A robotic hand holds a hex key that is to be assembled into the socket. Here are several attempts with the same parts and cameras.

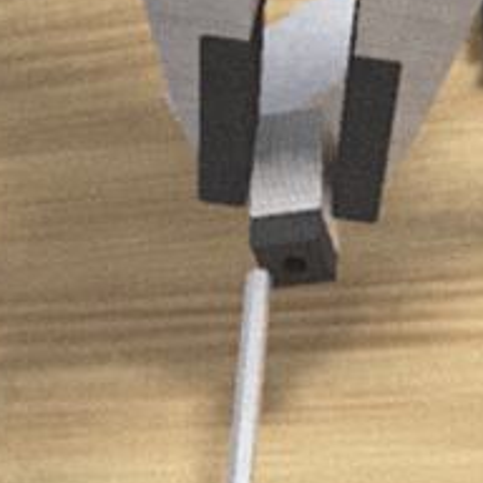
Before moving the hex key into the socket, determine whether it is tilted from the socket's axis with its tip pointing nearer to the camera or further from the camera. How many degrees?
Nearer, 2°

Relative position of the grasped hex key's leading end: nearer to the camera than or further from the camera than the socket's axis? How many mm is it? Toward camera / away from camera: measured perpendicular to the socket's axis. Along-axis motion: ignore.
Further, 2.5 mm

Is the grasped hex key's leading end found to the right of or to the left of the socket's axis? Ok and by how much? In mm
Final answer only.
Left, 4.5 mm

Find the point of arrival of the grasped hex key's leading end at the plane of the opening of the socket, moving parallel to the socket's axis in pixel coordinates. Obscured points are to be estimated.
(259, 273)

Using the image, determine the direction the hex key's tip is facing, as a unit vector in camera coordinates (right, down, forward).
[0.01, -0.87, 0.50]

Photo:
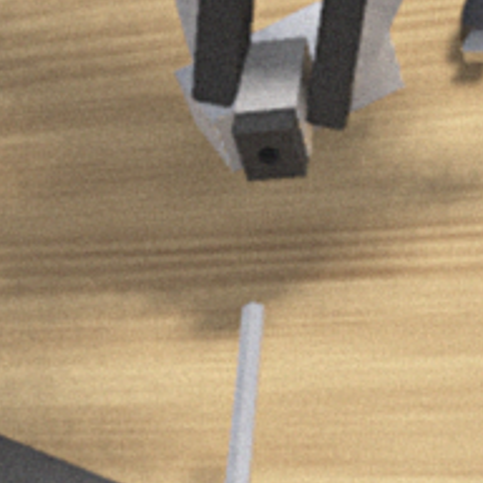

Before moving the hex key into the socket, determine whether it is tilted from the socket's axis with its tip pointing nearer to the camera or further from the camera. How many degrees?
Further, 1°

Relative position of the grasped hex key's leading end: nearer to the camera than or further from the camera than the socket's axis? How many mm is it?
Further, 3.7 mm

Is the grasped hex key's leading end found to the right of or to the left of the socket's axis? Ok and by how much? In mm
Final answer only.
Right, 1.6 mm

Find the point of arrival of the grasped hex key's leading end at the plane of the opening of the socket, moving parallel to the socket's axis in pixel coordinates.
(276, 175)

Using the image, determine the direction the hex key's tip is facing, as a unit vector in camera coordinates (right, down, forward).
[-0.02, -0.77, 0.64]

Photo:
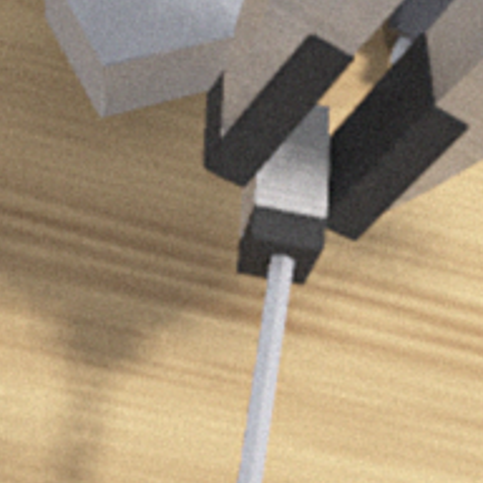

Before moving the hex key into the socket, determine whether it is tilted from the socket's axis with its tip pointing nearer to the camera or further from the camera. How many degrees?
Nearer, 1°

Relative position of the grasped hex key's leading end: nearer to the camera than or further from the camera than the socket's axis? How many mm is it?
Nearer, 1.1 mm

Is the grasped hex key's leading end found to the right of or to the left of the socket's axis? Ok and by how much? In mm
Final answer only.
Right, 0.3 mm

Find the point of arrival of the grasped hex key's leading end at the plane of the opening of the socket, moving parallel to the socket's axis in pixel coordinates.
(282, 258)

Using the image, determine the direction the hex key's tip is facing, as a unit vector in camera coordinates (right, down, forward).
[0.08, -0.91, 0.42]

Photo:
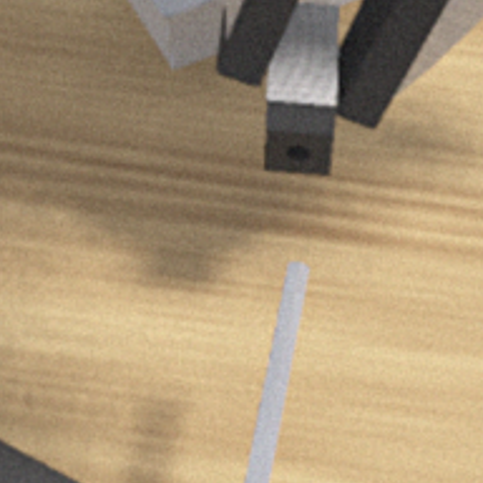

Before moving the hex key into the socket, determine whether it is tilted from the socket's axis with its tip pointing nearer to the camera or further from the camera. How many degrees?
0°

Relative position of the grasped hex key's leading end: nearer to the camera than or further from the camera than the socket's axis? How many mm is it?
Nearer, 1.1 mm

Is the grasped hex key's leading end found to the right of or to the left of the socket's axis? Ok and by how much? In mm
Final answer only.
Right, 0.7 mm

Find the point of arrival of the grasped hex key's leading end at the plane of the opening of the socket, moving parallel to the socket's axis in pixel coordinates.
(304, 149)

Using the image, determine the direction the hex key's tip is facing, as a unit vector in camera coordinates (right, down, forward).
[0.12, -0.89, 0.44]

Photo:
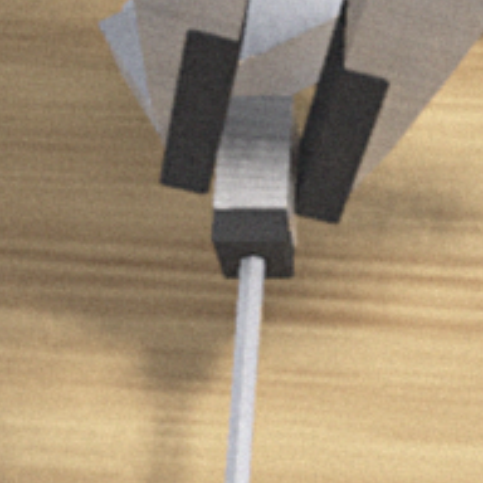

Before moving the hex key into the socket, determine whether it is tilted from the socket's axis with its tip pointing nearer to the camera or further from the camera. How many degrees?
0°

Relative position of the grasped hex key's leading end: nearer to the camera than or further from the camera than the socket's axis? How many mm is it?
0.0 mm

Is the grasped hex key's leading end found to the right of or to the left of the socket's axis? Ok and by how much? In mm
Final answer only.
0.0 mm

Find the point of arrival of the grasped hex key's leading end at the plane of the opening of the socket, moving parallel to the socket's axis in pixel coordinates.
(253, 260)

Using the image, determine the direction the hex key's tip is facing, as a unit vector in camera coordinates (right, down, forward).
[0.00, -0.90, 0.43]
